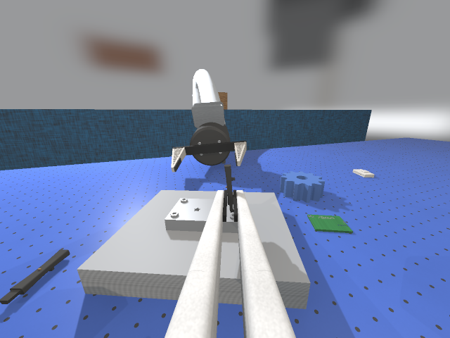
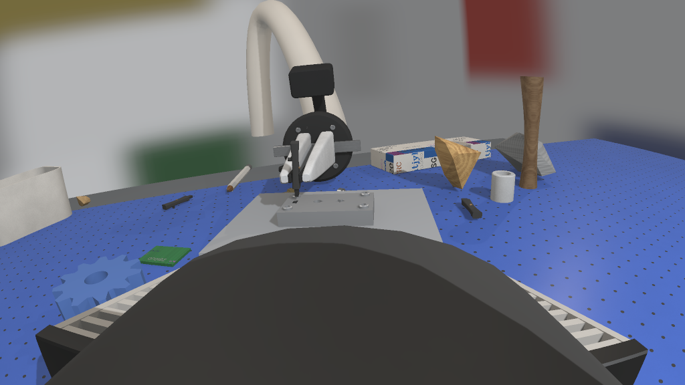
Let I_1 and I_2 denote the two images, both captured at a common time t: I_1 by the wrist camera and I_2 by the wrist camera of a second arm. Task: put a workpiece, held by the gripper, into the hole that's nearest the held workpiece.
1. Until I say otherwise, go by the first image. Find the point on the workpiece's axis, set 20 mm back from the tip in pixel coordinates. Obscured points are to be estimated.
[229, 185]
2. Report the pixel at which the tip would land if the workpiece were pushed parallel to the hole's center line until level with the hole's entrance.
[231, 213]
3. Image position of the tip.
[231, 209]
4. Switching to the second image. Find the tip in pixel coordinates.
[296, 195]
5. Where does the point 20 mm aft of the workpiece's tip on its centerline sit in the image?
[295, 166]
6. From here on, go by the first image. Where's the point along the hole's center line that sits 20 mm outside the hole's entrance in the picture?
[232, 187]
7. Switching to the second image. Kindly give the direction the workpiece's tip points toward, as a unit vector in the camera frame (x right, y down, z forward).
[-0.01, 0.92, 0.39]
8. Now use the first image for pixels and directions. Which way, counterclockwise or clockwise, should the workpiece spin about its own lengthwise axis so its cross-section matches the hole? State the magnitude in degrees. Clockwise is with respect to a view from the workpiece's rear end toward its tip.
Hard to tell from this view: somewhere between 60 deg clockwise and 5 deg counterclockwise. I'd look again from closer, or from another side.
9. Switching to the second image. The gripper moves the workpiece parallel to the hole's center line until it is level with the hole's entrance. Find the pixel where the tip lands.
[297, 200]
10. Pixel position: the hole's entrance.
[295, 201]
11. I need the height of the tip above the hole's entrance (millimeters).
3 mm
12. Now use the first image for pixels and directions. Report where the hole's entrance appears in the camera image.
[232, 210]
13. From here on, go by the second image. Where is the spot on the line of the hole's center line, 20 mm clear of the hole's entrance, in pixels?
[291, 171]
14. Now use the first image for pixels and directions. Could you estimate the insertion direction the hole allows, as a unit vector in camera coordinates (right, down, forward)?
[0.01, 0.96, 0.29]
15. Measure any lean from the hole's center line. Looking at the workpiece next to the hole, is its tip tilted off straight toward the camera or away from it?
Its tip is tilted off toward the camera.
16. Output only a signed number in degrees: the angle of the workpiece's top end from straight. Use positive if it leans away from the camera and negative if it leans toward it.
5
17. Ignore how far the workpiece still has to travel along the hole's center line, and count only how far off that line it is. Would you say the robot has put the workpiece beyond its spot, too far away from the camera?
No
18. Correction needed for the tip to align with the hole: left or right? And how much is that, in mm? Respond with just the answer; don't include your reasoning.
right, 1 mm
